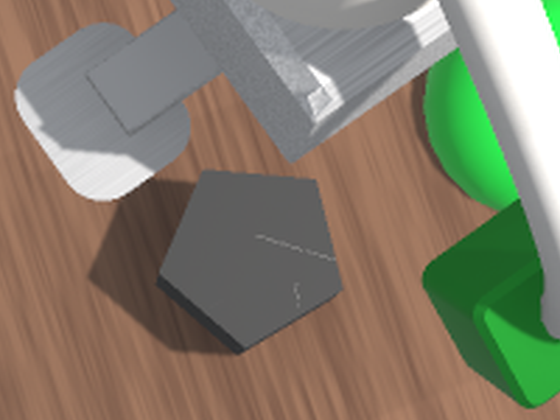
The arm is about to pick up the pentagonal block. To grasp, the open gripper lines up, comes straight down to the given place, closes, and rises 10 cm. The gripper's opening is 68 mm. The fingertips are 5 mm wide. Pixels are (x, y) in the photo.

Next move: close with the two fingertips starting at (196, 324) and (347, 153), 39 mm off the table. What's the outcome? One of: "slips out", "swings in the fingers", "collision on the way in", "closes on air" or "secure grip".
closes on air
